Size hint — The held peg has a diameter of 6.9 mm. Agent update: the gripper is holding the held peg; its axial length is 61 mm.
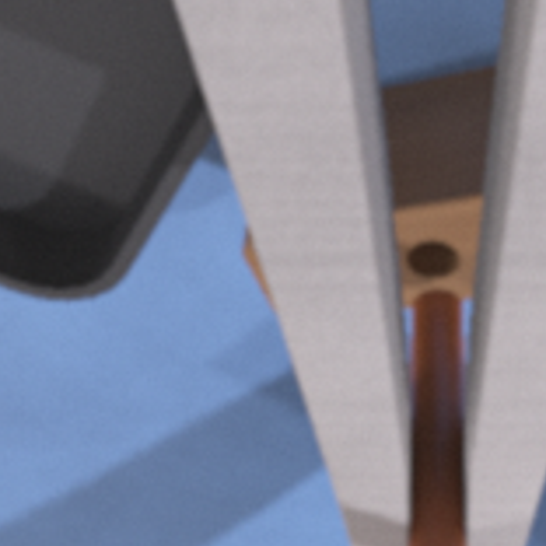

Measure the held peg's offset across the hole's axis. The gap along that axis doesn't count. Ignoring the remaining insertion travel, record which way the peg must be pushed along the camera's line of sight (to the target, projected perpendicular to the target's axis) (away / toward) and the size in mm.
Toward, 4 mm

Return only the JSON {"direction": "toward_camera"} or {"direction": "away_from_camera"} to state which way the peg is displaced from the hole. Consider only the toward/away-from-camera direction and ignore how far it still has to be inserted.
{"direction": "away_from_camera"}

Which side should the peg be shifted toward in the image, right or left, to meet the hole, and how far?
Left, 1 mm

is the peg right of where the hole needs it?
yes

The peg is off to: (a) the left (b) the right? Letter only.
b

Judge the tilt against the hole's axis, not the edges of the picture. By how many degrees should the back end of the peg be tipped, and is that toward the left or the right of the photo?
2°, toward the left.
